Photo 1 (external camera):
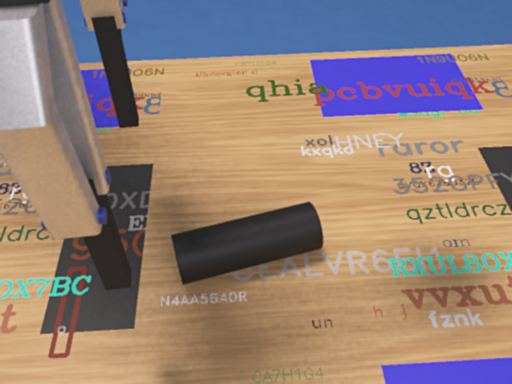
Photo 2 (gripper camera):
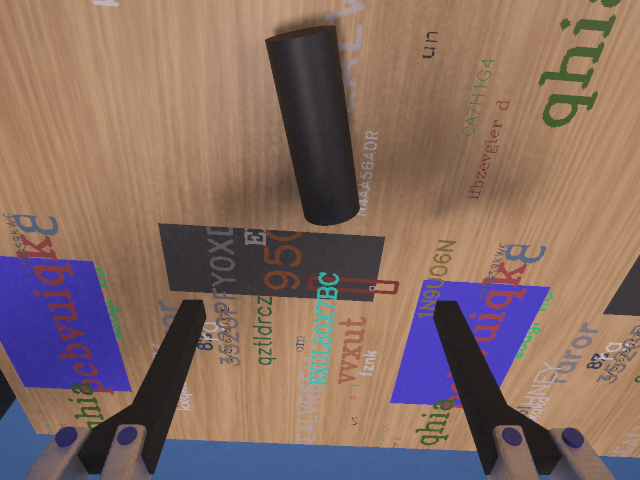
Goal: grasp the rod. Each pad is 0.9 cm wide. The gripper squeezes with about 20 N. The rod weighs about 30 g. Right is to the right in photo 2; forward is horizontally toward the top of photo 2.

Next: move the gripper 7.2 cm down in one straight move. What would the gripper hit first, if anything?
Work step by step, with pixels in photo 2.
Path of the gripper's tip: (319, 309) to (319, 212)
Height above the table: 5.7 cm to -1.5 cm
After 5.7 cm, a finger hits the table at (405, 234).
Answer: The table
